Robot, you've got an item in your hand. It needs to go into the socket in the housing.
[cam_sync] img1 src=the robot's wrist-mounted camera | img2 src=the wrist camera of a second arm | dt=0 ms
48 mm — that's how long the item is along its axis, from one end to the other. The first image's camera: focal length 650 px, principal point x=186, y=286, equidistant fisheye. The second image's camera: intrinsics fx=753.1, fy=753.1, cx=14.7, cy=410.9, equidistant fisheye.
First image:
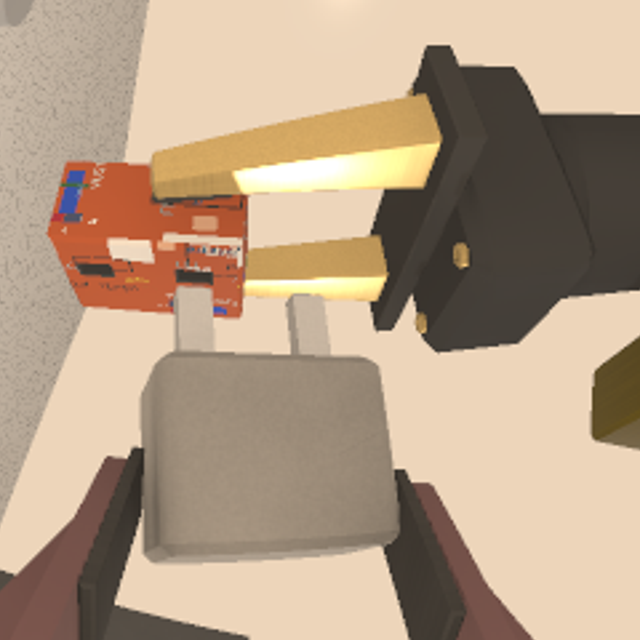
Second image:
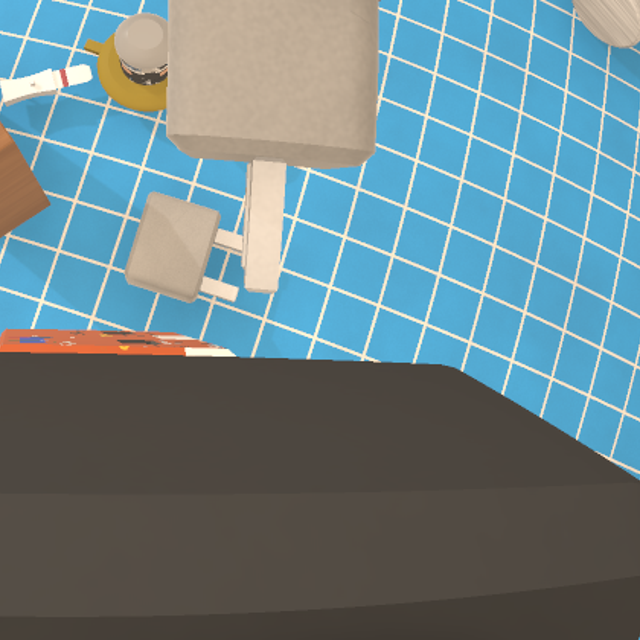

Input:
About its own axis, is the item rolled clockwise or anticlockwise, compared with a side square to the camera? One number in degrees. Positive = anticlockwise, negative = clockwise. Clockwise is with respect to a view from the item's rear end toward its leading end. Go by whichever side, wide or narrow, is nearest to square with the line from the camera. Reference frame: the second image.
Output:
3
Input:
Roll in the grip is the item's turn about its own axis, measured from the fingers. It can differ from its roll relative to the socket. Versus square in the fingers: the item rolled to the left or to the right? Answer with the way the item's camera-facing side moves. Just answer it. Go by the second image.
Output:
Left
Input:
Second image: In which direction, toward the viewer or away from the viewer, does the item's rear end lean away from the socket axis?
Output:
Toward
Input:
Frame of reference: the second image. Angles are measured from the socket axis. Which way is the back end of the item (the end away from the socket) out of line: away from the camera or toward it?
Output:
Toward it
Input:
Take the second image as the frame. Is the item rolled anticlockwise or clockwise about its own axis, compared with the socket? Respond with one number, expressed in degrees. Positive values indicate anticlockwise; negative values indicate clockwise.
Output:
-16
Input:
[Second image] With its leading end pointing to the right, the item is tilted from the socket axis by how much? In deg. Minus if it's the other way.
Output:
-2
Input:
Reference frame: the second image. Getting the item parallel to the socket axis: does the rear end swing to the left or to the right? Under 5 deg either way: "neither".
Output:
neither
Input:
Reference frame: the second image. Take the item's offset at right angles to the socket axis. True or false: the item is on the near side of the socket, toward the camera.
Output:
True
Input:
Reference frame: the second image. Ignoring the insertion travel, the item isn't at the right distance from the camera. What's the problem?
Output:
It's too close to the camera.
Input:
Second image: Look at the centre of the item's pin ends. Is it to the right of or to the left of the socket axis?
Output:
Right
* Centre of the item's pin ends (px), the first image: x=249, y=293
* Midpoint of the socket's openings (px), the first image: x=144, y=273
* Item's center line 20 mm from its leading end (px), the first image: x=258, y=395
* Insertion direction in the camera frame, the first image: [0.12, -0.89, 0.44]
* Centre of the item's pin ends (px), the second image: x=256, y=278
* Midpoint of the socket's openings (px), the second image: x=127, y=337
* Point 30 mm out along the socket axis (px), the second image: x=130, y=158
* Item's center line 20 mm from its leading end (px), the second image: x=265, y=133
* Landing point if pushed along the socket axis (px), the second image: x=253, y=351
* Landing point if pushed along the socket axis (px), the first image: x=253, y=247
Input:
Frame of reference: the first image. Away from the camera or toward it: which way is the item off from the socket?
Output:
toward
